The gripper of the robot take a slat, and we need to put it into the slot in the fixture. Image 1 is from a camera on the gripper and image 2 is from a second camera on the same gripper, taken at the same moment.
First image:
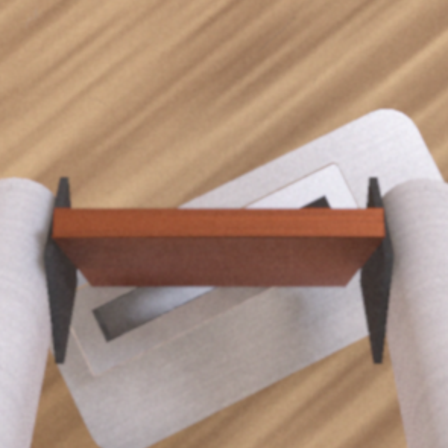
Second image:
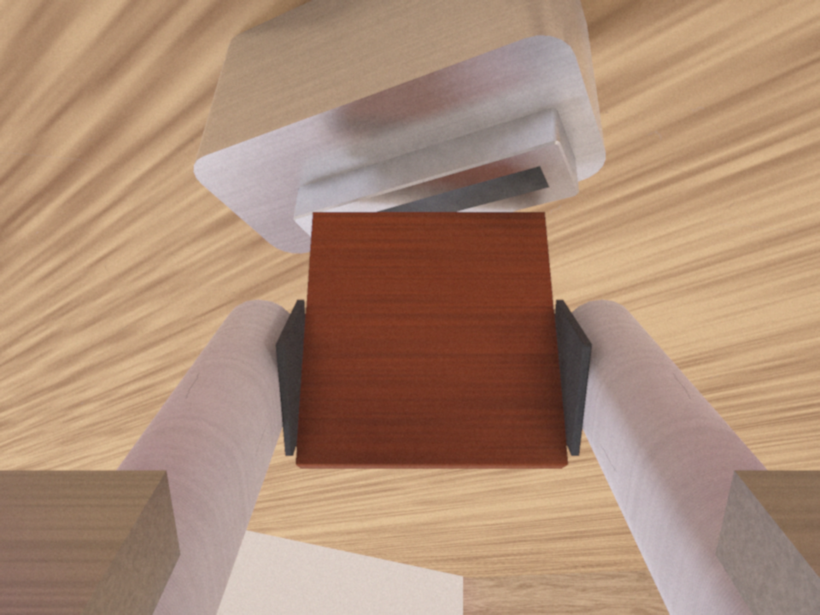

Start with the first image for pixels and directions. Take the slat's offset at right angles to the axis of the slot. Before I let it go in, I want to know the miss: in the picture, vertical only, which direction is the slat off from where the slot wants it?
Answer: Down
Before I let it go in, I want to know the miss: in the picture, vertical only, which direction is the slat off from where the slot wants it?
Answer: Down
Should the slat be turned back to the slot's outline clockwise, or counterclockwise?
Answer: counterclockwise
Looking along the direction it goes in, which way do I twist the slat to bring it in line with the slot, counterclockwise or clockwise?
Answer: Twist it 26° counterclockwise.
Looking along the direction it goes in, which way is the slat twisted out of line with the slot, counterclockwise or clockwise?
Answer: It's twisted 26° clockwise out of line.
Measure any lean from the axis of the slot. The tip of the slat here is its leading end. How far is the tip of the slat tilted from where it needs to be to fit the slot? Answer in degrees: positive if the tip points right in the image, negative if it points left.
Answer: +3°
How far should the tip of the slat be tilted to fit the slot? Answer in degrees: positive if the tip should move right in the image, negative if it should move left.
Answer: -3°
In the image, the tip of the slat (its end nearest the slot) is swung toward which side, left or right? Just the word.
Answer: right
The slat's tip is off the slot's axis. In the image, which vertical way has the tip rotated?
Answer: Down
